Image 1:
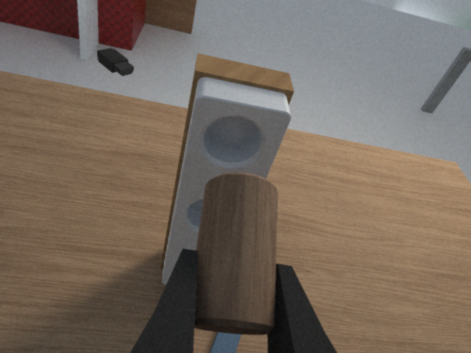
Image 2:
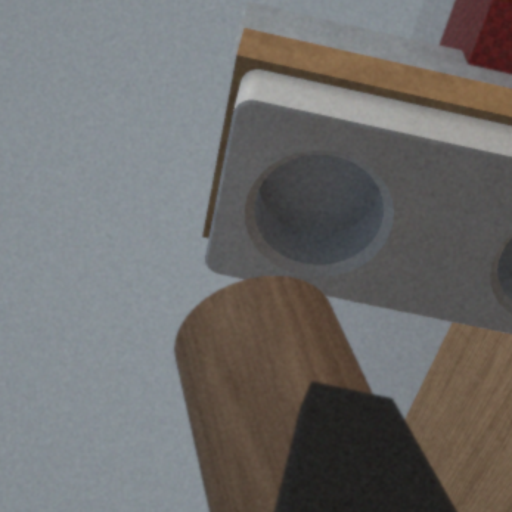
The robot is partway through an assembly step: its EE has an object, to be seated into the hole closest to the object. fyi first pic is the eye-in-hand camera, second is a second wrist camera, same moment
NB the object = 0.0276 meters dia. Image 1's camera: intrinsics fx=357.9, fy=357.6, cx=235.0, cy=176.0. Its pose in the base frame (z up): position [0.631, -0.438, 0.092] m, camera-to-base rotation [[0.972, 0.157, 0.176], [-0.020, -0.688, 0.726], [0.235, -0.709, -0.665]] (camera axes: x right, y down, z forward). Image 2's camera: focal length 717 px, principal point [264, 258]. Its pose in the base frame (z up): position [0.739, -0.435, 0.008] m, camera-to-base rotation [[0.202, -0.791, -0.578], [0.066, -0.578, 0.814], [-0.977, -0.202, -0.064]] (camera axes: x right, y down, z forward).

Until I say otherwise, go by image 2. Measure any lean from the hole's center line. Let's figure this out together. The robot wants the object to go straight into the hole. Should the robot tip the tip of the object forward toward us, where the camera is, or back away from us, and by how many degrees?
Back away from us, 5 degrees.
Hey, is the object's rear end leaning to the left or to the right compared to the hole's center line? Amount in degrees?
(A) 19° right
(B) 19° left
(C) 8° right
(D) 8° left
A
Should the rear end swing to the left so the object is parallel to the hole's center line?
yes
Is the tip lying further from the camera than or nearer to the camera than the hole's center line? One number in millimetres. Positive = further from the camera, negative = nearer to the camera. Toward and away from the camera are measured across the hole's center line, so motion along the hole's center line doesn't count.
-2.2
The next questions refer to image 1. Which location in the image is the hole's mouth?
[232, 143]
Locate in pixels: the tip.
[241, 187]
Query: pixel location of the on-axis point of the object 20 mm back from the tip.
[237, 238]
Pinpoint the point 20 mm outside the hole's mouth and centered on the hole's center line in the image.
[233, 171]
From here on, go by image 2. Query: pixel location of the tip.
[253, 330]
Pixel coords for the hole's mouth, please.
[318, 217]
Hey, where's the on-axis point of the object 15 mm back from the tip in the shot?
[276, 399]
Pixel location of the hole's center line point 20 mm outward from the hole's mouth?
[318, 271]
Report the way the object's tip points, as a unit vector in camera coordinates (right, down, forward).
[-0.25, -0.63, 0.73]
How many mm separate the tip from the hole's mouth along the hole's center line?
40.9 mm
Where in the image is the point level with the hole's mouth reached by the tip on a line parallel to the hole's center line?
[268, 205]
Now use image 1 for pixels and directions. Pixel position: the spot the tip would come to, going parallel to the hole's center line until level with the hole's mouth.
[238, 124]
